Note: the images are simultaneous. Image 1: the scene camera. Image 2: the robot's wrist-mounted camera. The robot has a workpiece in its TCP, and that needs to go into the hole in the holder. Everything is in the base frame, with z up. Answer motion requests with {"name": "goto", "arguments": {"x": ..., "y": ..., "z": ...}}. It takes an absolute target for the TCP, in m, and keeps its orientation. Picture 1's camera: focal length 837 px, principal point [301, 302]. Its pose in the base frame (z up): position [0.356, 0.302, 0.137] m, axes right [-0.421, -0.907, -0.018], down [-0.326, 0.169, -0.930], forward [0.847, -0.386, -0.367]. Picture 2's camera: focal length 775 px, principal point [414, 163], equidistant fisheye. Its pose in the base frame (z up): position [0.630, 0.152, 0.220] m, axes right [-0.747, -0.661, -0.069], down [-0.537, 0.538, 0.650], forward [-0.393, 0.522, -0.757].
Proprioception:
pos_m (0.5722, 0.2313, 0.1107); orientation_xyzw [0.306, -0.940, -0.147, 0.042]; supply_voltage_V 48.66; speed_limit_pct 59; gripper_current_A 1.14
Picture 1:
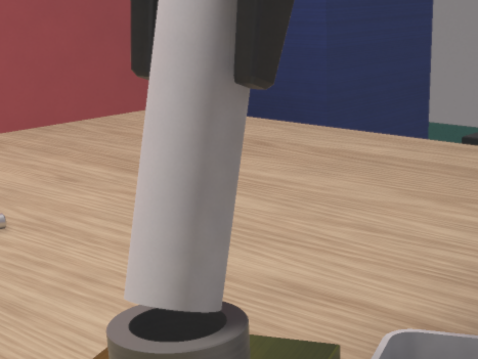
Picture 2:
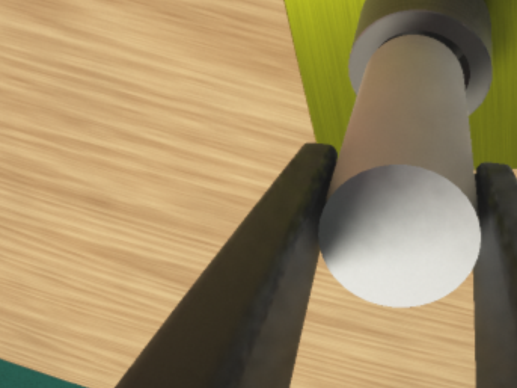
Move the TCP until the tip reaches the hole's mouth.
{"name": "goto", "arguments": {"x": 0.5710, "y": 0.2306, "z": 0.1055}}
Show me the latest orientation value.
[0.306, -0.940, -0.147, 0.042]
